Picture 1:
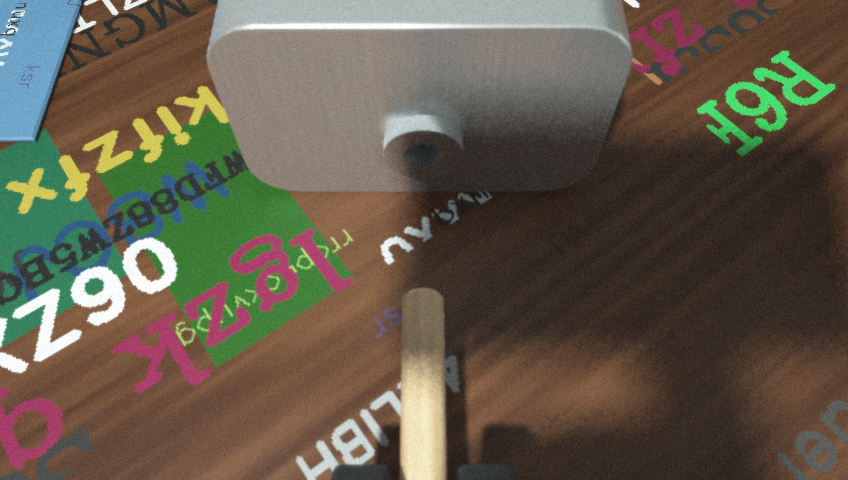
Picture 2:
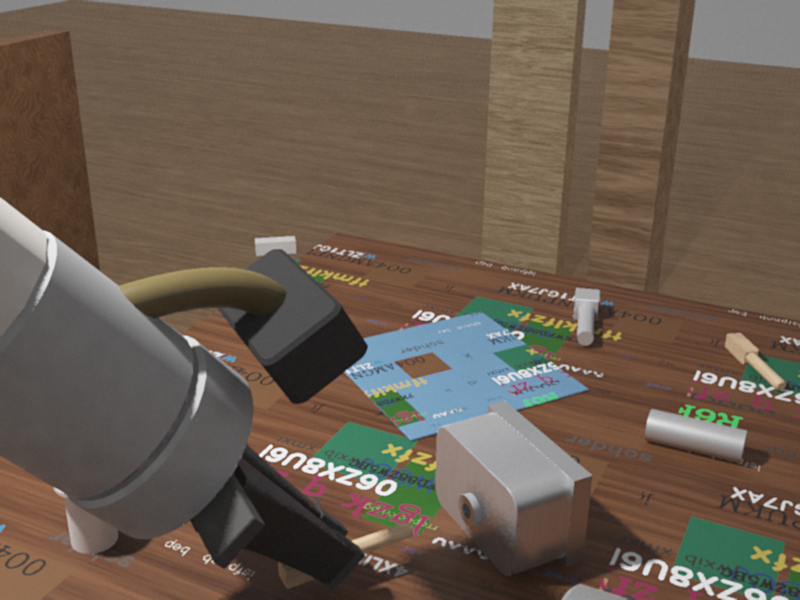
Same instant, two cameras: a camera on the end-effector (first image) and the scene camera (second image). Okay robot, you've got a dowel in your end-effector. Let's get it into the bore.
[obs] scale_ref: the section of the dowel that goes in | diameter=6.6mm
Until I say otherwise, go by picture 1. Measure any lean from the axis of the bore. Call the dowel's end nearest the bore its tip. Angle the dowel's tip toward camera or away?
away
